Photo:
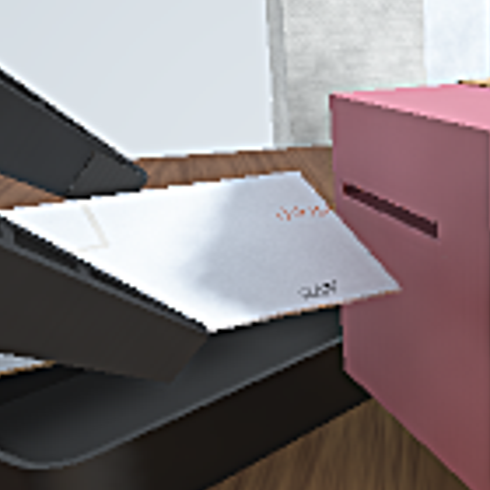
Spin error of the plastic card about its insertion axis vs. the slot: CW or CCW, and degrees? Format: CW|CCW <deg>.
CW 21

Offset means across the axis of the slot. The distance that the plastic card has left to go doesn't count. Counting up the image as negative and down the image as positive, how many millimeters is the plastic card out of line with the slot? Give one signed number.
+2.9 mm

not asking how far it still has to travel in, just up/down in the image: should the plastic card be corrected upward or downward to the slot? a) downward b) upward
b

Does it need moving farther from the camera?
No.

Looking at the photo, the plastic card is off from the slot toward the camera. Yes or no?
No

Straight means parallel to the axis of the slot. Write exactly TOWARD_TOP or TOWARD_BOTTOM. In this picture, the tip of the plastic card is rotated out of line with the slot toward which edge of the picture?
TOWARD_TOP

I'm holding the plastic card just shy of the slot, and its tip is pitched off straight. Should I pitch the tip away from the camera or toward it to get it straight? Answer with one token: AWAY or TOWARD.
TOWARD

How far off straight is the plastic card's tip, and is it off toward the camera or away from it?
8°, away from the camera
